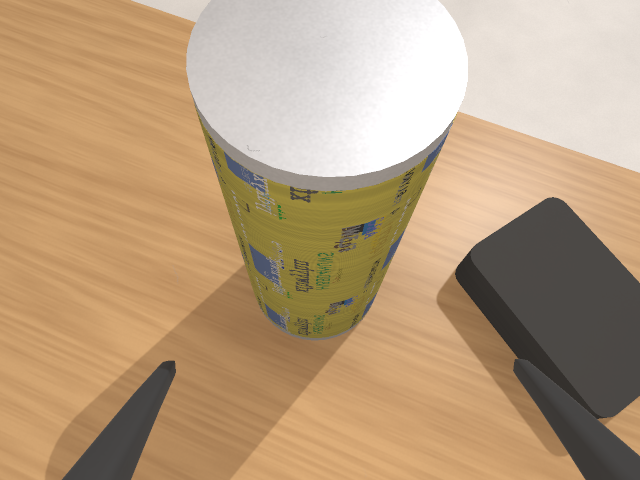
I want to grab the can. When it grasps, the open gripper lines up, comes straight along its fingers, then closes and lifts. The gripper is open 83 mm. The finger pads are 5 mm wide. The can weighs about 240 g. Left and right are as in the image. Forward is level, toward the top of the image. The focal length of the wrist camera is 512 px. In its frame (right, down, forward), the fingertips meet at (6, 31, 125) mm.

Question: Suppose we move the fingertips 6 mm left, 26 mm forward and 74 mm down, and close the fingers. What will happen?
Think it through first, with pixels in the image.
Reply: Open fingertips: (211, 329) and (420, 328)
Their height above the table: 8 mm
Way in: clear.
The fingers overlap it by 7 mm from their tips.
They only catch its edge, so the first finger pushes it aside.
Answer: A finger catches its edge, and pushes it aside.

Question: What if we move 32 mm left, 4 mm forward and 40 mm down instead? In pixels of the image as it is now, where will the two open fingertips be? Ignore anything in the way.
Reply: (104, 373) and (366, 372)

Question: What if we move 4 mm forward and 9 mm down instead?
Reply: (185, 357) and (499, 356)

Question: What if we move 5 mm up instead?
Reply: (170, 363) and (521, 361)

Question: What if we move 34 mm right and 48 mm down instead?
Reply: (313, 390) and (560, 388)

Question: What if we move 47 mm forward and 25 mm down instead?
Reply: (209, 231) and (464, 232)

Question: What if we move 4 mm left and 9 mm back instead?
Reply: (154, 404) and (502, 401)
